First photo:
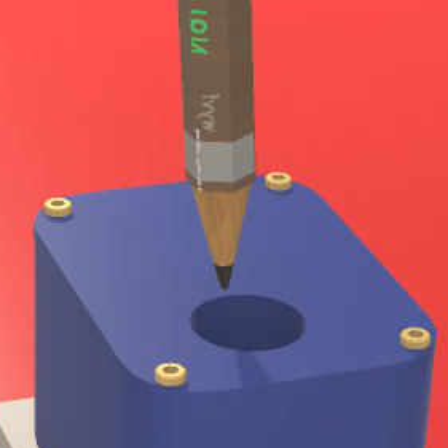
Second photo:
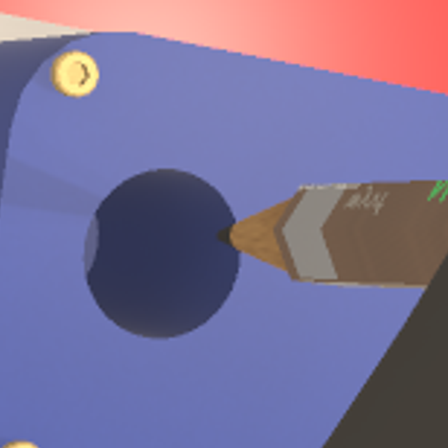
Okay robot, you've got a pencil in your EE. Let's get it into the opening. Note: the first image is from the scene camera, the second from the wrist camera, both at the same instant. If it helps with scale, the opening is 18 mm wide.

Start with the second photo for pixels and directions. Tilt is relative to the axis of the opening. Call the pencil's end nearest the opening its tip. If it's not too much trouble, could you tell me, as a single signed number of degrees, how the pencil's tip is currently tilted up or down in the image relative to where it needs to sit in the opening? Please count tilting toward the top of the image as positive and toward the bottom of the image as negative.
-3.1°

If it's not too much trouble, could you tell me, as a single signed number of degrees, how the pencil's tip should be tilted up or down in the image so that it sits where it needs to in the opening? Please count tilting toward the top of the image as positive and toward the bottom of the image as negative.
+3.1°

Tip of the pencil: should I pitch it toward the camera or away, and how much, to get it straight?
Away, 3.6°

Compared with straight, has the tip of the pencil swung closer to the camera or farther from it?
closer

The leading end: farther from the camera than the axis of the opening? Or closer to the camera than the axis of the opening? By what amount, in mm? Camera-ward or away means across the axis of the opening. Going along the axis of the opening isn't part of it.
Farther, 4.0 mm

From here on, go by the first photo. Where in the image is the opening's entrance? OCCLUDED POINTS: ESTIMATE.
[248, 322]

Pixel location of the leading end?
[224, 288]

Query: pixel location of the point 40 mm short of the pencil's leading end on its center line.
[215, 39]

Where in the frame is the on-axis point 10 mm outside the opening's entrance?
[251, 264]

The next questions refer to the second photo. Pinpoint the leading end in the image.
[220, 235]

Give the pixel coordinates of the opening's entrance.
[164, 253]

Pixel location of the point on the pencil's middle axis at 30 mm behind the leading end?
[393, 235]

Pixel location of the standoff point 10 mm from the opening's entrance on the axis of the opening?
[208, 259]

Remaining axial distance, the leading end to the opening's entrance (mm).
4.3 mm

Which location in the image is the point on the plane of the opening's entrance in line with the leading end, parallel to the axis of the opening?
[201, 233]

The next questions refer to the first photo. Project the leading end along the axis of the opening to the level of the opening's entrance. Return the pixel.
[223, 312]

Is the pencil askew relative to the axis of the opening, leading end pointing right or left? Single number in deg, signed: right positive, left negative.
4.2

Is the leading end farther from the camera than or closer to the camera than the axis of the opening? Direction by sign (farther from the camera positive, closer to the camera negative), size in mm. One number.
2.7

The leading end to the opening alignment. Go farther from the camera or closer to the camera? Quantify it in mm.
Closer, 2.7 mm
